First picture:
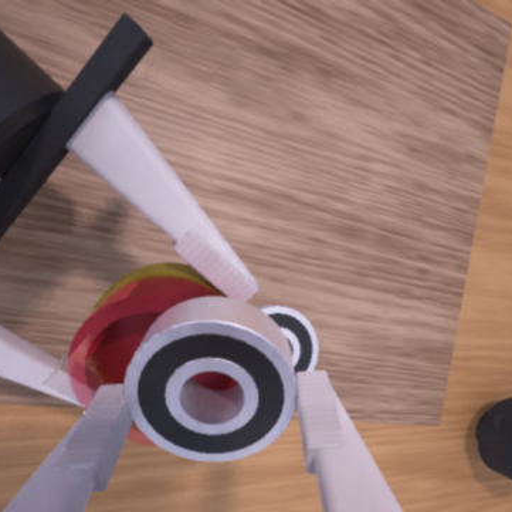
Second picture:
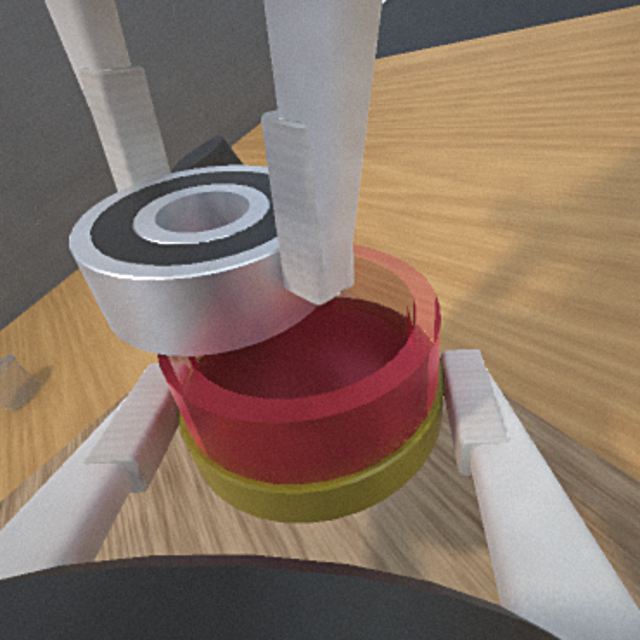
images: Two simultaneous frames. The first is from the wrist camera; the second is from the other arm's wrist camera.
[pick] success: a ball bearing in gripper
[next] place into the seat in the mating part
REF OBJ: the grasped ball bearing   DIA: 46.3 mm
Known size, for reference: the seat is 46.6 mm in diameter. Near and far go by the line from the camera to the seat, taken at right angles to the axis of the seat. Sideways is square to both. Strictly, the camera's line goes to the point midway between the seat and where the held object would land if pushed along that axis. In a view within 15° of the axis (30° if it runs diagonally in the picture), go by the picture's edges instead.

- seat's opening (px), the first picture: x=161, y=379
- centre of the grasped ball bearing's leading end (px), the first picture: x=217, y=366
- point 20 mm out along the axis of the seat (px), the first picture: x=146, y=419
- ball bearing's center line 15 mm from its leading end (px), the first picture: x=213, y=395
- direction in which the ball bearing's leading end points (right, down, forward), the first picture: [-0.07, -0.46, 0.89]
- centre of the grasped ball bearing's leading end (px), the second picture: x=224, y=281
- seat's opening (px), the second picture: x=303, y=312
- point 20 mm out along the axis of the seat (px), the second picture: x=287, y=225
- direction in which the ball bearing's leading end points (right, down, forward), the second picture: [0.02, 0.78, 0.62]
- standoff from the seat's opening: 2.9 mm
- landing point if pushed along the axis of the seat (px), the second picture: x=227, y=292
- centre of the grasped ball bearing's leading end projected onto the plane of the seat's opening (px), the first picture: x=218, y=362
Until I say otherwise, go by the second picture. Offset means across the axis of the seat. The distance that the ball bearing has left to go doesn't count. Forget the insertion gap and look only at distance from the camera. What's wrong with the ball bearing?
Too far from the camera.
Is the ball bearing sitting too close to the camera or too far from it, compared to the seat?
Too far
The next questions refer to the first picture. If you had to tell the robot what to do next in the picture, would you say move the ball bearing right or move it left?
I'd say move it left.
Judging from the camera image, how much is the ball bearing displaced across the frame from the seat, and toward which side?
15.4 mm toward the right
